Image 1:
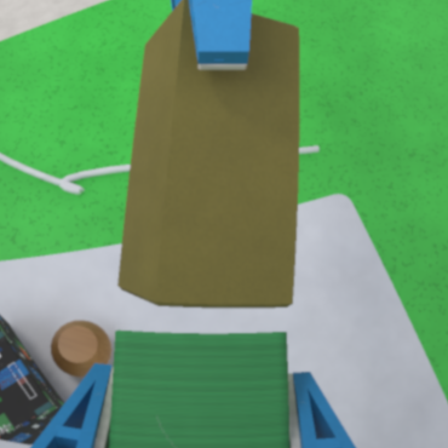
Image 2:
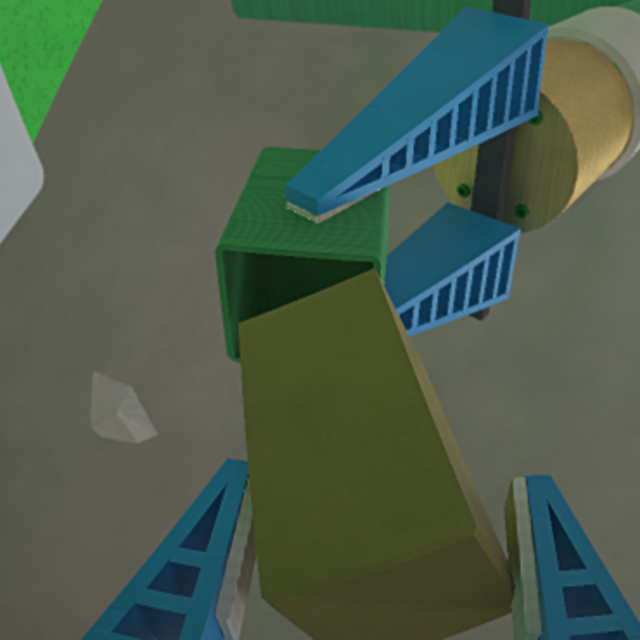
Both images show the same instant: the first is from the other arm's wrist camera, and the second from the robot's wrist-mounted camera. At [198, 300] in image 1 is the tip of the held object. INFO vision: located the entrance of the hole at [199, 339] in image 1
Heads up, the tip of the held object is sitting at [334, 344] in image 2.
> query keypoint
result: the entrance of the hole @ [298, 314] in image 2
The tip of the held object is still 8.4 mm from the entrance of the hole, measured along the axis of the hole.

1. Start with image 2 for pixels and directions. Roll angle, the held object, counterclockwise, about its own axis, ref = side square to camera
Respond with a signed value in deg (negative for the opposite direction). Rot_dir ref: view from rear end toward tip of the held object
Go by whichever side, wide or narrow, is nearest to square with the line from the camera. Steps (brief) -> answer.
Across its tip, its midline runs from [273, 368] to [396, 318]
Square to the camera, that would run from [269, 357] to [399, 329]
So it's rolled about 13° counterclockwise
Final answer: 13
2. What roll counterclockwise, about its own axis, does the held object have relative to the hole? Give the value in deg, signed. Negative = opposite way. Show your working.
Across its tip, its midline runs from [273, 368] to [396, 318]
Matched to the hole, that would run from [267, 349] to [400, 337]
So it's rolled about 22° counterclockwise
Final answer: 22
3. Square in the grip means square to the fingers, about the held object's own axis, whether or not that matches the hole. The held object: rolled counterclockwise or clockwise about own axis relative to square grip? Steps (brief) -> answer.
Across its tip, its midline runs from [273, 368] to [396, 318]
Square in the fingers, that would run from [267, 349] to [400, 338]
So it's rolled about 23° counterclockwise
Final answer: counterclockwise
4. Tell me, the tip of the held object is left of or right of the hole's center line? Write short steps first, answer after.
Tip at [334, 344], hole at [298, 314]
Gap along the axis ≈ 8.4 mm
Pushed straight in, it lands at [338, 319]
Its miss has a component of 40.2 px right
Scale that way ≈ 4.6 px/mm
Offset = 40.2 / 4.6 = 8.7 mm
Final answer: right
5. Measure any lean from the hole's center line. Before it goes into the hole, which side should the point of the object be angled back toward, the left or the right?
It should be angled back toward the right.
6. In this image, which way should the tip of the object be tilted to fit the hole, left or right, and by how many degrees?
Right, 14 degrees
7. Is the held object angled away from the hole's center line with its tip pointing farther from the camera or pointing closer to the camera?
farther
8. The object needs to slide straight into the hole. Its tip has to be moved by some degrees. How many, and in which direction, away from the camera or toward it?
6 degrees, toward the camera.
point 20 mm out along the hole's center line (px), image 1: [200, 260]
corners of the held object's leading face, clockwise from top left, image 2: [244, 322], [371, 270], [417, 361], [301, 408]
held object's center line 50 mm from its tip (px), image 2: [384, 534]
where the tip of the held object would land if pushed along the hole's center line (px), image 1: [198, 336]
